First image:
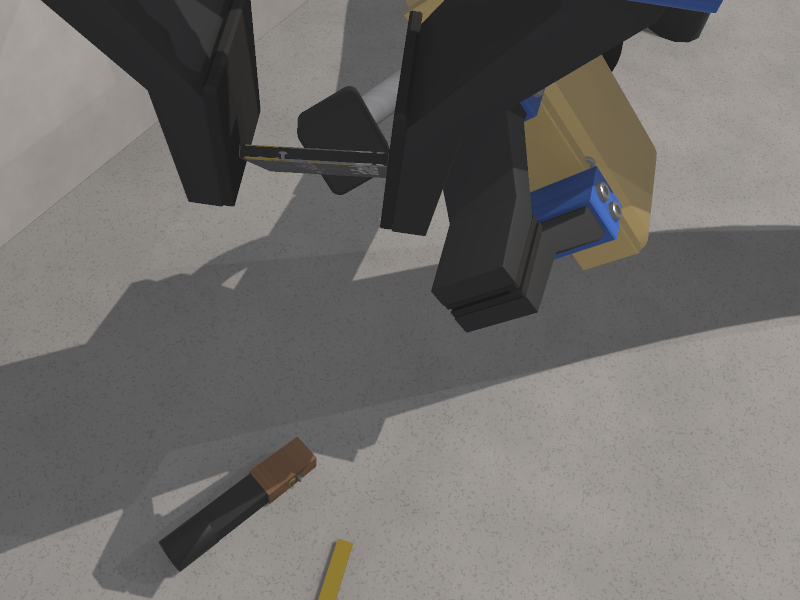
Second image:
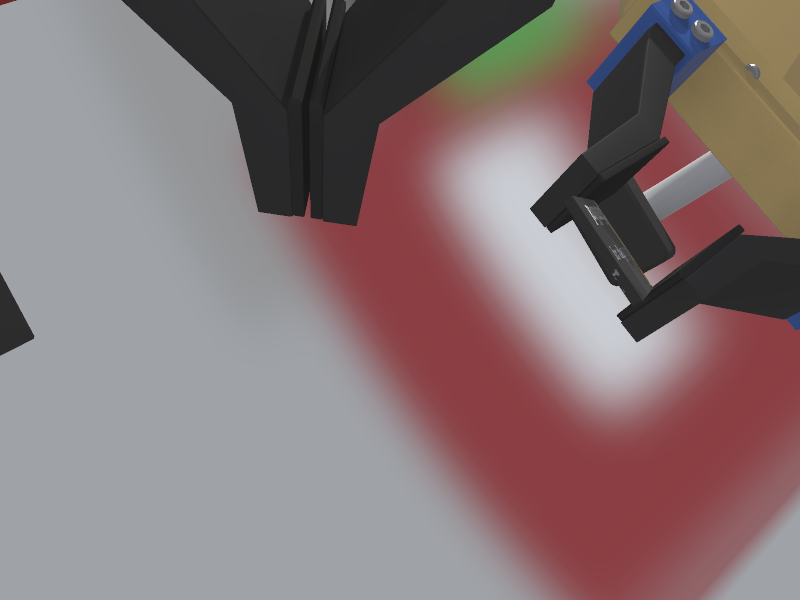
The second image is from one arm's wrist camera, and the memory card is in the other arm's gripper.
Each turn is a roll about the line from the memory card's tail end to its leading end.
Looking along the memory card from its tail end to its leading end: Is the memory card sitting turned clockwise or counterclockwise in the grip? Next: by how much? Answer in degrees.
5° counterclockwise
